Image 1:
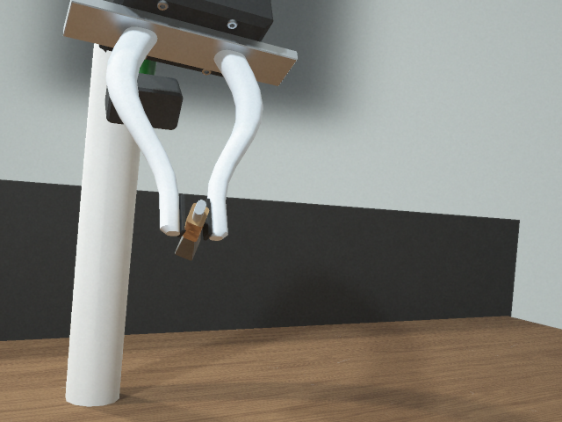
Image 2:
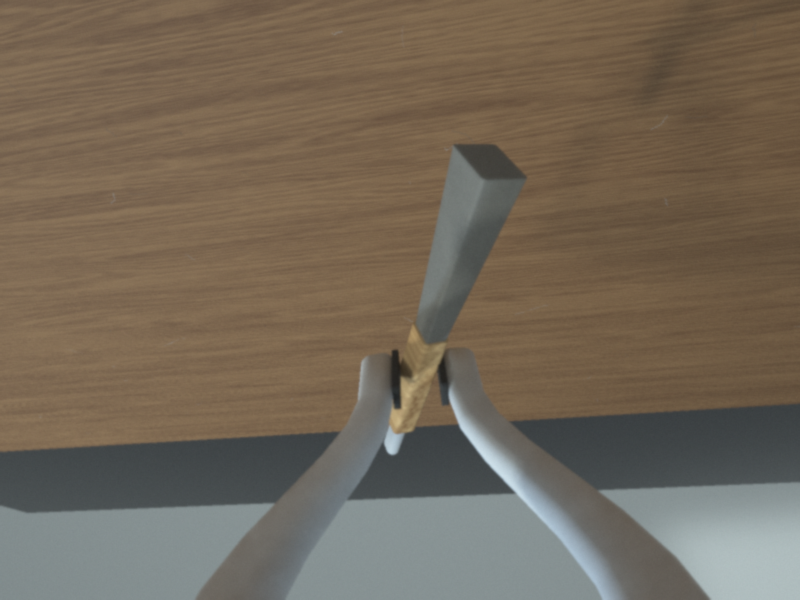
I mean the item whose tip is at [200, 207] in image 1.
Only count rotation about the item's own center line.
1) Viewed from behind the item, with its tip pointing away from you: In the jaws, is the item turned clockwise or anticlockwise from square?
Anticlockwise
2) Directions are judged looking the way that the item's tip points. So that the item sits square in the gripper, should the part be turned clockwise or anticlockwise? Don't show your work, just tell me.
Clockwise
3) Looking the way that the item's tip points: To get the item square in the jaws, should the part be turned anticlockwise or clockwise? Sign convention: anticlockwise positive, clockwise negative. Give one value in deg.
-19
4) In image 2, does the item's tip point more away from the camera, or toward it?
Away
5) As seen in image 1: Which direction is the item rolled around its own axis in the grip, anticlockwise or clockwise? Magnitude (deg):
19 deg clockwise
